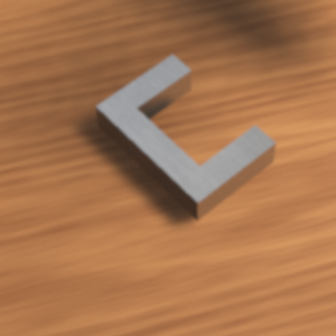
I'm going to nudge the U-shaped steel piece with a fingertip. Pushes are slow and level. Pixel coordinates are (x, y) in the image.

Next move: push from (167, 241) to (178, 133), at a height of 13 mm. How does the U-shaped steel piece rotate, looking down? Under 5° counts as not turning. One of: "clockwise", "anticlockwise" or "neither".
anticlockwise
